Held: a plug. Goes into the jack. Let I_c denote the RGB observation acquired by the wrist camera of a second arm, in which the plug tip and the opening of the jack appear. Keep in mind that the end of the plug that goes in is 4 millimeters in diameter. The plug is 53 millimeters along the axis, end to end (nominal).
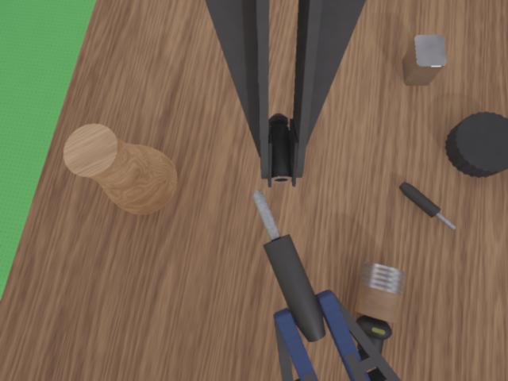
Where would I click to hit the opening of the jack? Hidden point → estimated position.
(281, 179)

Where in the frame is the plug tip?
(256, 191)

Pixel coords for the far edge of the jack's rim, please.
(281, 181)

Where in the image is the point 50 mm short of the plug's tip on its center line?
(313, 329)

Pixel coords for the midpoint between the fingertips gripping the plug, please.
(302, 302)

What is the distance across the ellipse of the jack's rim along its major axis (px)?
14 px

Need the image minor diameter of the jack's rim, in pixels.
3 px

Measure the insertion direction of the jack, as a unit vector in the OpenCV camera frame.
[-0.03, -0.97, 0.23]

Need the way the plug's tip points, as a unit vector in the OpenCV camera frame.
[-0.38, -0.92, 0.11]

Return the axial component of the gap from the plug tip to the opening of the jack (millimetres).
3.2 mm

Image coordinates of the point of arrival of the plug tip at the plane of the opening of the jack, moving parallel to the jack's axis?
(256, 182)

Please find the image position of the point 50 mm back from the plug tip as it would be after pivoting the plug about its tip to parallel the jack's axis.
(260, 346)

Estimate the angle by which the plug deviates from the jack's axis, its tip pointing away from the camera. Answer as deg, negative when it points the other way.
-7

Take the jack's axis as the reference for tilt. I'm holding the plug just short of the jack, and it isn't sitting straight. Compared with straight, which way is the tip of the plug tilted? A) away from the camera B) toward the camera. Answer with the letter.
B

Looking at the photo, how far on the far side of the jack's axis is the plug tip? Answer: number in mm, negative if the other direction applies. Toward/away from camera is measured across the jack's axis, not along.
2.4

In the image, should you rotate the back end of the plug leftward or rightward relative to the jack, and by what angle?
Leftward, 20°

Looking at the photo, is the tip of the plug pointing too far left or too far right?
It's pointing too far left.

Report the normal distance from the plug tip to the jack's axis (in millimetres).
9.1 mm
